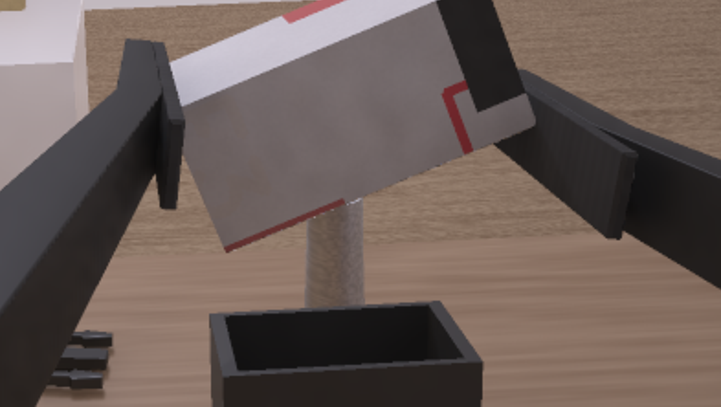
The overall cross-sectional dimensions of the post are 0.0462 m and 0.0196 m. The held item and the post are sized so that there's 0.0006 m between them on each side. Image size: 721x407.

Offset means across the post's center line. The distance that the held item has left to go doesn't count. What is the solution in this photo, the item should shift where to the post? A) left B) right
A
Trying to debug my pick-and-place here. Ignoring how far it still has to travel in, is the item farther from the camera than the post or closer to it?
Closer
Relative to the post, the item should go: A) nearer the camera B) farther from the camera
B
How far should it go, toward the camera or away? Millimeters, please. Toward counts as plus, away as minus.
-7.1 mm
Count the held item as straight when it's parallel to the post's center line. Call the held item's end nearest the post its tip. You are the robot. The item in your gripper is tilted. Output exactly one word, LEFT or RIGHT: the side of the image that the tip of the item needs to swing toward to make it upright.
LEFT
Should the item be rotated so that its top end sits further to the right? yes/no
yes
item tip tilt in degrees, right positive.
20
